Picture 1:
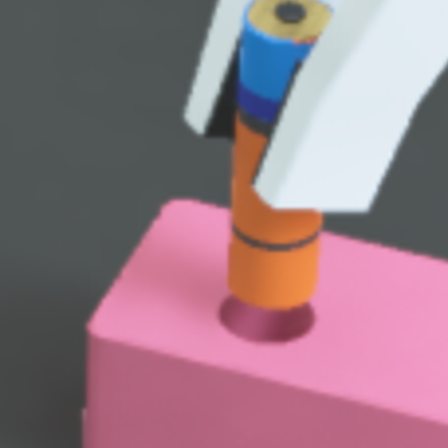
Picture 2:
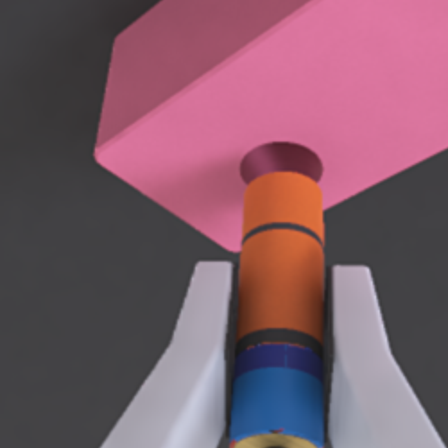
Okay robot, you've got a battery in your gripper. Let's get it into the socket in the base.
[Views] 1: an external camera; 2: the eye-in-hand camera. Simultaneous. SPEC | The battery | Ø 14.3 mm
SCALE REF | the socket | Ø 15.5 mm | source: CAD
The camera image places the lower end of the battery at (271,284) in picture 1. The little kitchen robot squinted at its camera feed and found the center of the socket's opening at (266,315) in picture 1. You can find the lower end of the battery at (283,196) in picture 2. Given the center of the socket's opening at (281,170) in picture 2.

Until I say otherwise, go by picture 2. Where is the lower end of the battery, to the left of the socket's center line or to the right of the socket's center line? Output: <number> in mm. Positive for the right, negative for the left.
0.5
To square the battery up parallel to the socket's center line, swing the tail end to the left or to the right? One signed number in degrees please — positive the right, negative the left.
0
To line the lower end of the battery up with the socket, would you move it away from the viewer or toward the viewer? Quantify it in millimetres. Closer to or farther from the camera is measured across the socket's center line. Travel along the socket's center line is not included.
0.2 mm away
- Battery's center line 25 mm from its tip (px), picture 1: (280,153)
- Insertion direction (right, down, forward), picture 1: [-0.03, 0.80, 0.59]
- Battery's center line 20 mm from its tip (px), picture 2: (280,287)
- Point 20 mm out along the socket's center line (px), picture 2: (278,257)
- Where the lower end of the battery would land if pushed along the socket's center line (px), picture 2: (283,169)
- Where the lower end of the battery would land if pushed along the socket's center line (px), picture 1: (269,316)
